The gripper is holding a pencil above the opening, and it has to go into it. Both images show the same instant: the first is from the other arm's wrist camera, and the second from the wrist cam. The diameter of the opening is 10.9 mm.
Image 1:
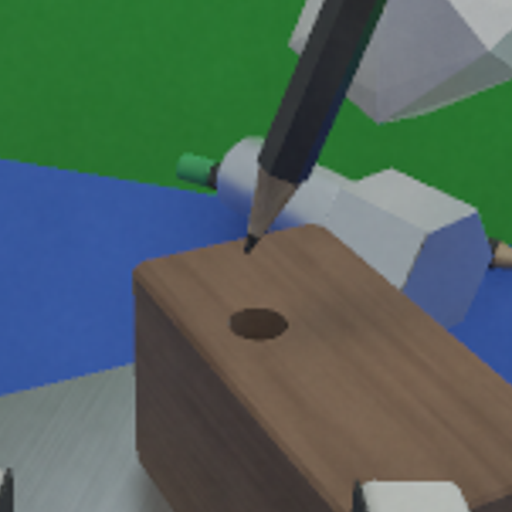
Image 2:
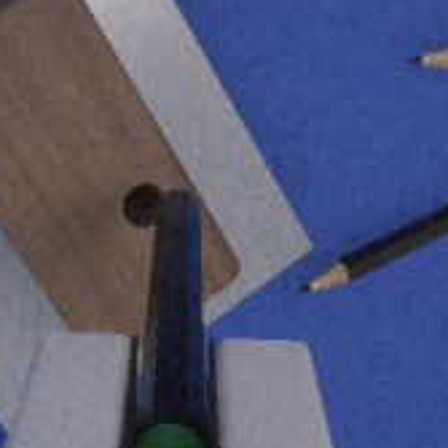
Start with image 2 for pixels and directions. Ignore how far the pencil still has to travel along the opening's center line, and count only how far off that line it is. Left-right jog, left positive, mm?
2.1 mm

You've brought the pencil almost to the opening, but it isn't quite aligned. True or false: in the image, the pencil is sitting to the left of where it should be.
False

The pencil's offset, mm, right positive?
2.1 mm

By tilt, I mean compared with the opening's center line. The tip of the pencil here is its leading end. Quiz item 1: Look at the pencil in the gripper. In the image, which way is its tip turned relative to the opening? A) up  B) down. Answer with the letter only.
A

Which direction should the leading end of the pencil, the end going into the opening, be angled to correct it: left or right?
left

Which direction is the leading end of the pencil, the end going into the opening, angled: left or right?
right

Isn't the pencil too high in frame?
Yes

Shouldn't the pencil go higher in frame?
No
